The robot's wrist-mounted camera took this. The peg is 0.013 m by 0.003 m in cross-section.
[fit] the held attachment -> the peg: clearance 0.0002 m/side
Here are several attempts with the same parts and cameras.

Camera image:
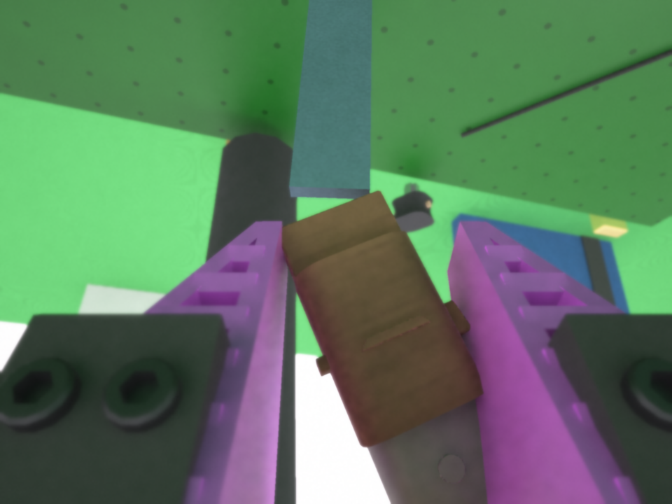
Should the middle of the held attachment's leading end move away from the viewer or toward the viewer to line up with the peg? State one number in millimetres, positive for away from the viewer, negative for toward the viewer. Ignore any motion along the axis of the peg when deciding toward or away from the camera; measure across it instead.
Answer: +0.1
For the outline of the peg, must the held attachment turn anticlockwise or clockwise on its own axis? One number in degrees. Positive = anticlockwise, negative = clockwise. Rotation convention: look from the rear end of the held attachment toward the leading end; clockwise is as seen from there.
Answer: 0
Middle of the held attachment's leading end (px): (328, 218)
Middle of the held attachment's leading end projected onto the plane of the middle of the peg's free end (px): (329, 193)

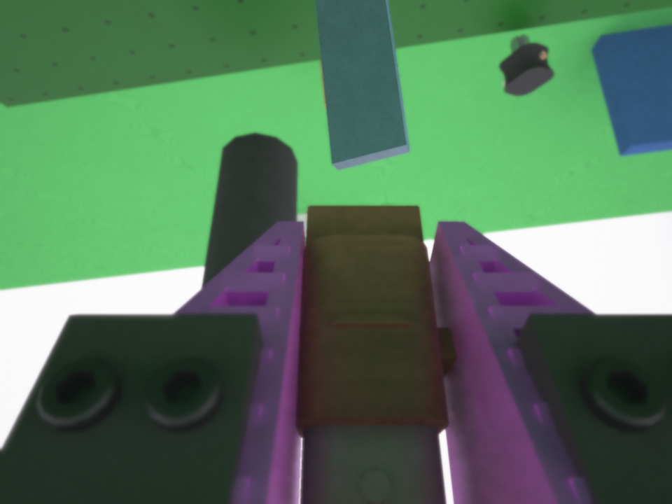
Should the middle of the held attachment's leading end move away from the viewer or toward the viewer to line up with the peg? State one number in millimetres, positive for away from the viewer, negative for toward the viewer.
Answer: +1.1
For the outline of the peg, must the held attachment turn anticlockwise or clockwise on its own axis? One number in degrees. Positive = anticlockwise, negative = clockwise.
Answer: +22
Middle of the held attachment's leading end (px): (362, 218)
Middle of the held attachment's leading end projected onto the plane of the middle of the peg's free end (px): (355, 157)

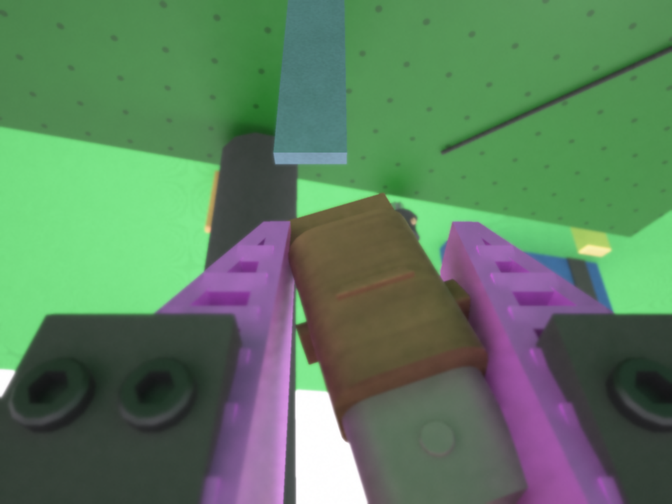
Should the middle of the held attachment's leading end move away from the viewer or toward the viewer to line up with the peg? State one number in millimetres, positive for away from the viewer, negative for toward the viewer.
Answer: +0.3
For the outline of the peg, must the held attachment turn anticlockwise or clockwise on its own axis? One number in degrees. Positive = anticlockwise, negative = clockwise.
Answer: -6
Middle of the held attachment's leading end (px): (335, 223)
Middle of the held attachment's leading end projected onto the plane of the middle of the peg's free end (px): (335, 158)

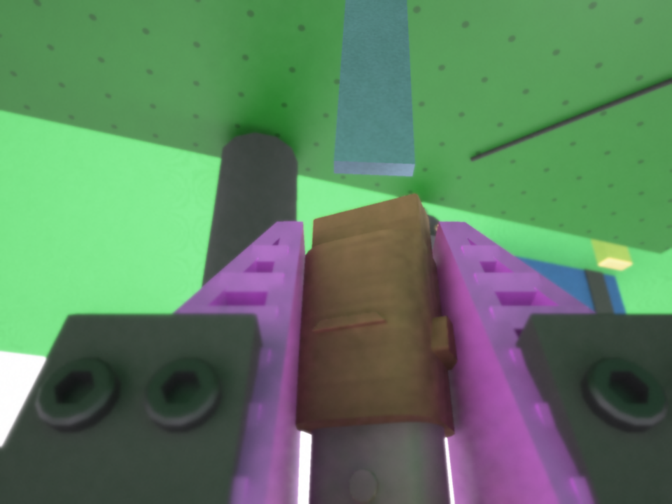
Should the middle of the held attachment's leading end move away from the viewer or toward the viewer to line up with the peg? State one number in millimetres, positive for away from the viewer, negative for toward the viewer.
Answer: -3.3
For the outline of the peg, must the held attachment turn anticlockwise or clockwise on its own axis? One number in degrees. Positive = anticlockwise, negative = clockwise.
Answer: -24
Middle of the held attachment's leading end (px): (370, 218)
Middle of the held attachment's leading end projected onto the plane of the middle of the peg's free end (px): (371, 182)

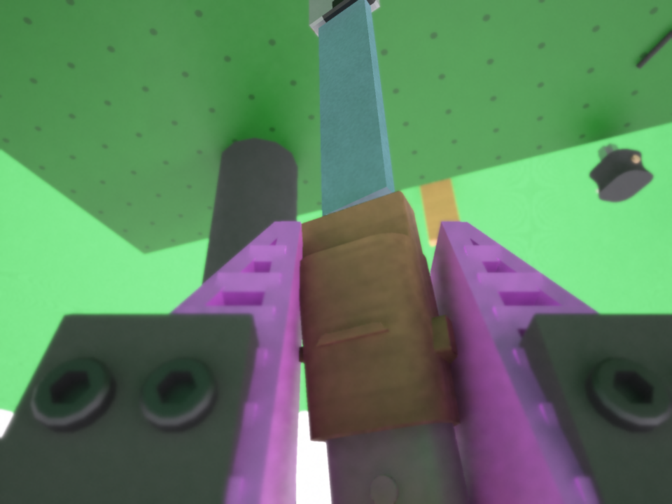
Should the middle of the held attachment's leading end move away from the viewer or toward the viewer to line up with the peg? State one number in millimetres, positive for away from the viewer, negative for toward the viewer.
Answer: +3.0
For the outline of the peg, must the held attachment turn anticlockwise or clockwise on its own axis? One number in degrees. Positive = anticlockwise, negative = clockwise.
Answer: +10
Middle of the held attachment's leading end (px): (356, 217)
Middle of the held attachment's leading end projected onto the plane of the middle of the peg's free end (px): (354, 195)
